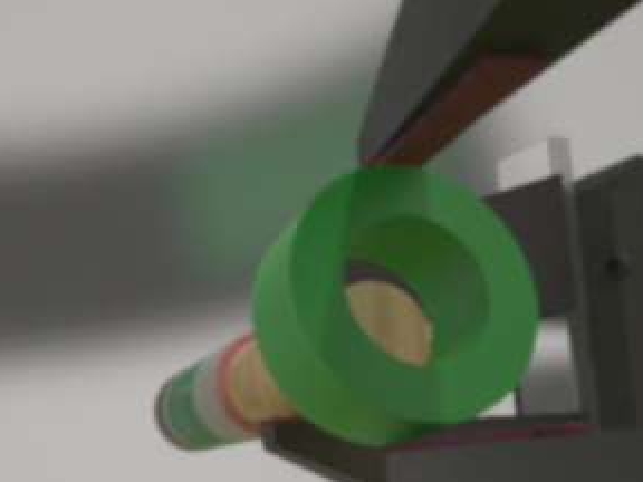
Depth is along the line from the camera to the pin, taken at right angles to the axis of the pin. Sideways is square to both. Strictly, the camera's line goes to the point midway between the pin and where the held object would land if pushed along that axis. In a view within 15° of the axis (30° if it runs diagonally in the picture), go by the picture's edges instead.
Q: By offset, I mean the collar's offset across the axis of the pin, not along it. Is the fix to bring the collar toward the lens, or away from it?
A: Away from the lens, 5.9 mm.
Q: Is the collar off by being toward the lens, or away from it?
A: Toward the lens, 5.9 mm.
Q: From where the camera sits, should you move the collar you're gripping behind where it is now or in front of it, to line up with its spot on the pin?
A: Behind
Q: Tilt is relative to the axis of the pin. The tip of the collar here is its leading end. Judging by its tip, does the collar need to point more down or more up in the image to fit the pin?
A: up
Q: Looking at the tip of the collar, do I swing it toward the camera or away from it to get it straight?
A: Away
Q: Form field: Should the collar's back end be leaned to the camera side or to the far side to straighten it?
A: The back end should be leaned 6° to the camera side.
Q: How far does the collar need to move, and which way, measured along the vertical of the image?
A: 2.4 mm toward the bottom
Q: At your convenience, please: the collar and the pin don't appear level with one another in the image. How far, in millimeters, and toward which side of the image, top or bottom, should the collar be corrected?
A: Toward the bottom, 2.4 mm
